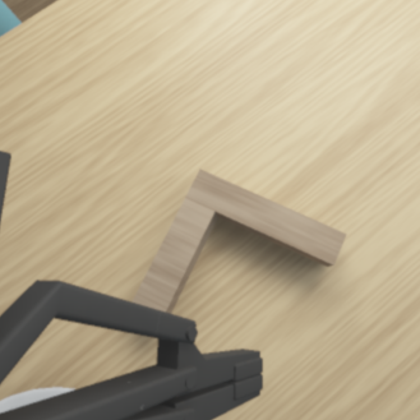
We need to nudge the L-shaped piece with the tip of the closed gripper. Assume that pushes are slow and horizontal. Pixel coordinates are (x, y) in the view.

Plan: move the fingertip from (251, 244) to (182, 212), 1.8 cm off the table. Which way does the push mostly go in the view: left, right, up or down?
left

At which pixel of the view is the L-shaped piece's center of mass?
(228, 235)

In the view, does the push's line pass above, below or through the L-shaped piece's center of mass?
Through it

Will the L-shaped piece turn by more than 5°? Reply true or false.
false
